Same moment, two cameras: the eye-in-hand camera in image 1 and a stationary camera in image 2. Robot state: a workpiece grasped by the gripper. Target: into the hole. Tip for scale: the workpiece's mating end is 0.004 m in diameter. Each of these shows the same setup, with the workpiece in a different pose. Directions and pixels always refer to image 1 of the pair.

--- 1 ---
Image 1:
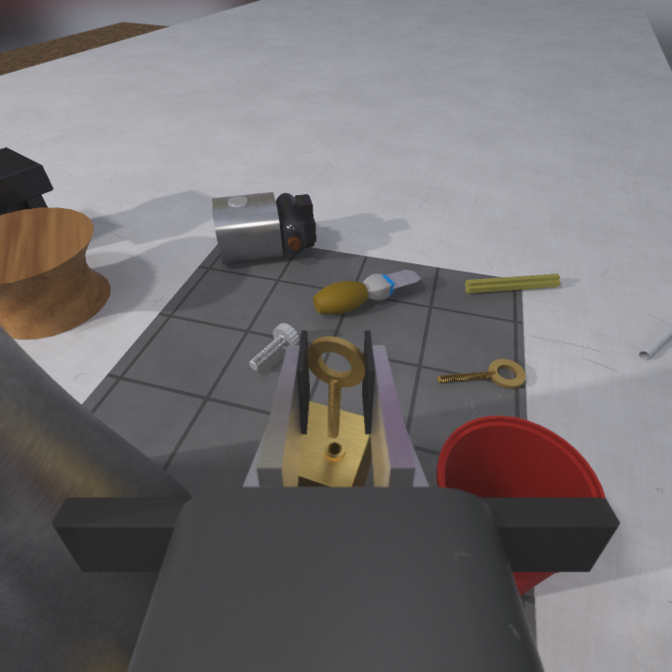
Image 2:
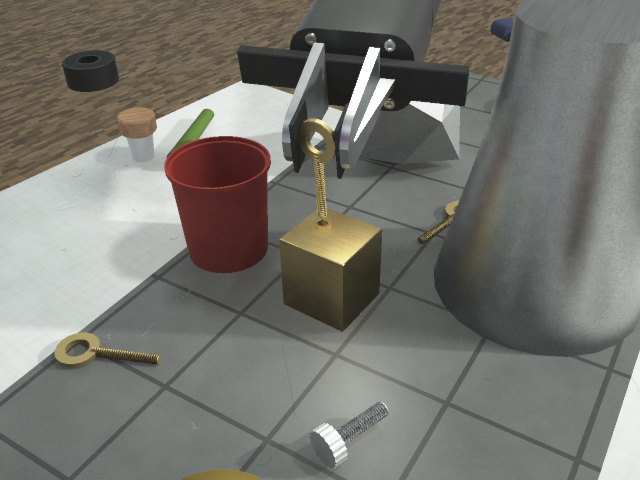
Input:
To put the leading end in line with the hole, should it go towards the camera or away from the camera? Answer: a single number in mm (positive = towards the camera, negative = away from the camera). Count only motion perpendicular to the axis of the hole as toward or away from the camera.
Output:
2
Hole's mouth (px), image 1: (334, 448)
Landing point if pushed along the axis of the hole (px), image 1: (333, 442)

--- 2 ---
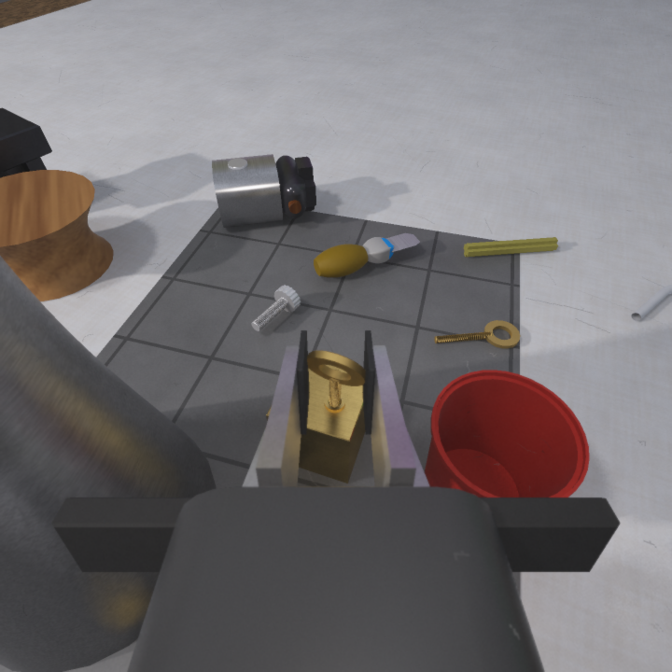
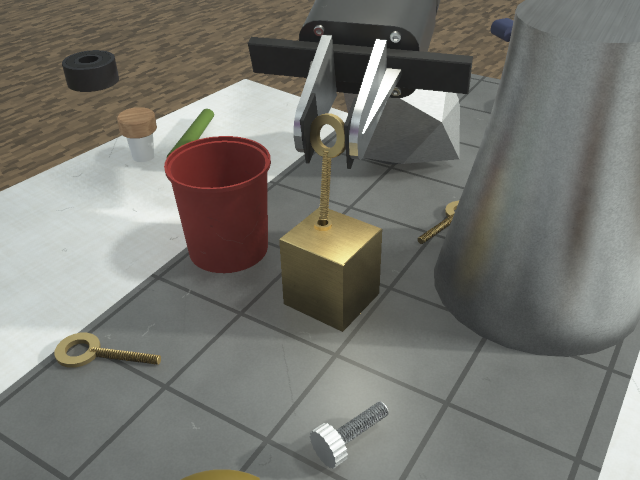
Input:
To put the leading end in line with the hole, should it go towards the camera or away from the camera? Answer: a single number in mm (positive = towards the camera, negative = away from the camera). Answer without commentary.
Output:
-1
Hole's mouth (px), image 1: (334, 401)
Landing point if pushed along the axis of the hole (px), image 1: (334, 403)

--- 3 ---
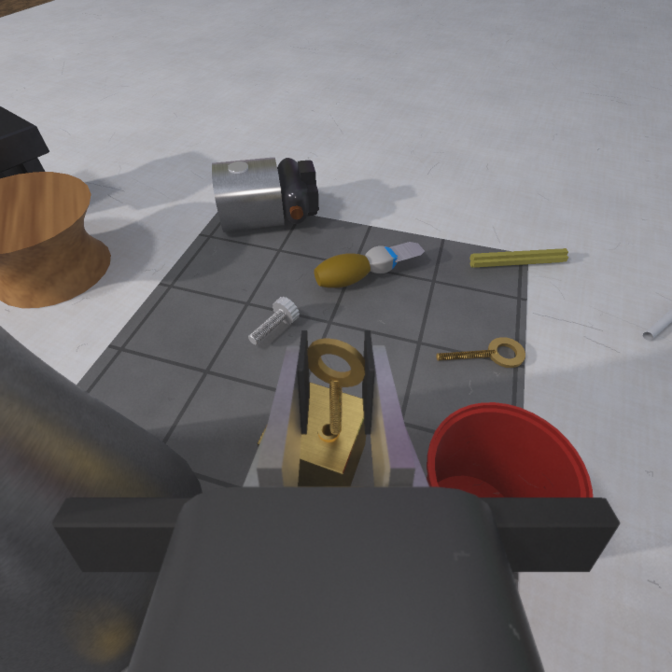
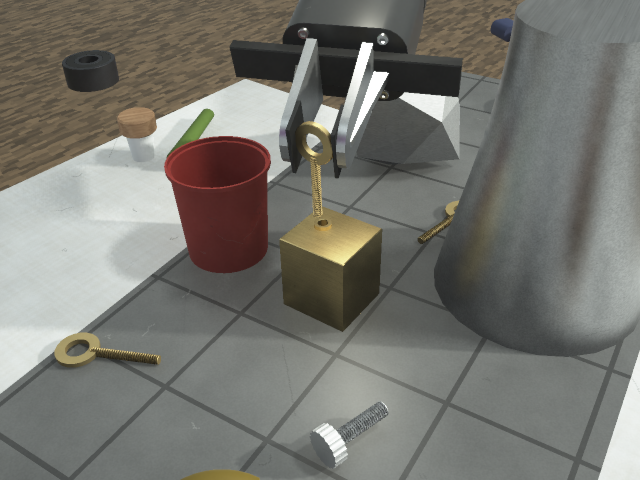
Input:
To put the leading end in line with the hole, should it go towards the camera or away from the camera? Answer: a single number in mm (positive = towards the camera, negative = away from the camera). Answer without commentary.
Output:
-1
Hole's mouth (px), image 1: (328, 429)
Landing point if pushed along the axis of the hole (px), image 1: (335, 433)
